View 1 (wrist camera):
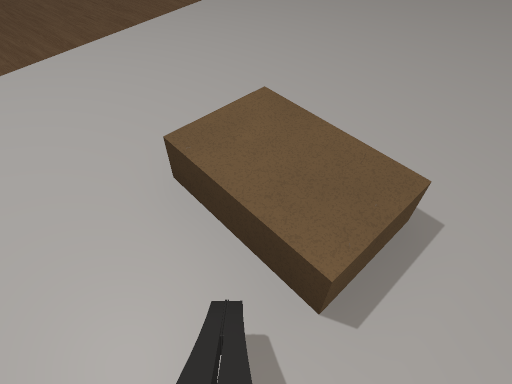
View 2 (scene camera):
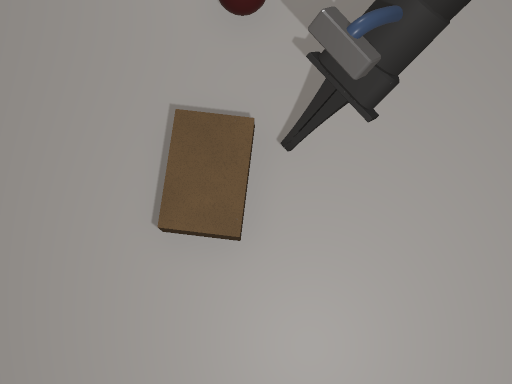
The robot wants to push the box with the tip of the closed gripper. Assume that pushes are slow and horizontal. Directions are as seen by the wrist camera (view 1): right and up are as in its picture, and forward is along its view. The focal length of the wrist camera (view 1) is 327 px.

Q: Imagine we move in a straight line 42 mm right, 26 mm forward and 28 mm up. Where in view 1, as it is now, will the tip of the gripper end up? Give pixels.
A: (316, 232)

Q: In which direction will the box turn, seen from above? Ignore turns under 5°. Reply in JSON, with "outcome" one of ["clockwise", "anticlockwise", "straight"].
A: {"outcome": "anticlockwise"}
